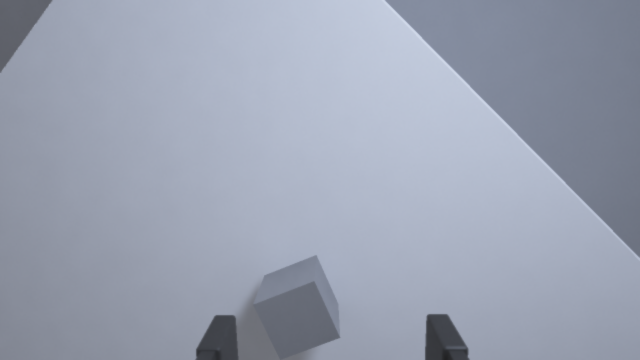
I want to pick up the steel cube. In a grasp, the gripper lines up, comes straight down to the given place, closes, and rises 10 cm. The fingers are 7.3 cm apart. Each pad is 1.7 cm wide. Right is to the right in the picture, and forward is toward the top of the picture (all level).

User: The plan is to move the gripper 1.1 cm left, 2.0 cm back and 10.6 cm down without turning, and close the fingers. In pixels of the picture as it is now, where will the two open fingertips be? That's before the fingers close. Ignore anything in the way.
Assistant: [260, 270] and [366, 269]

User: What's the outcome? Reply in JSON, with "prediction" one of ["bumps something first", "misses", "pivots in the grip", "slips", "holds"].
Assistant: {"prediction": "slips"}

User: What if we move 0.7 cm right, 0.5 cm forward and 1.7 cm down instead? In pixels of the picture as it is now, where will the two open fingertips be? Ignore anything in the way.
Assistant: [262, 303] and [431, 302]

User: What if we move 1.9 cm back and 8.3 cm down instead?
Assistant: [271, 285] and [388, 284]
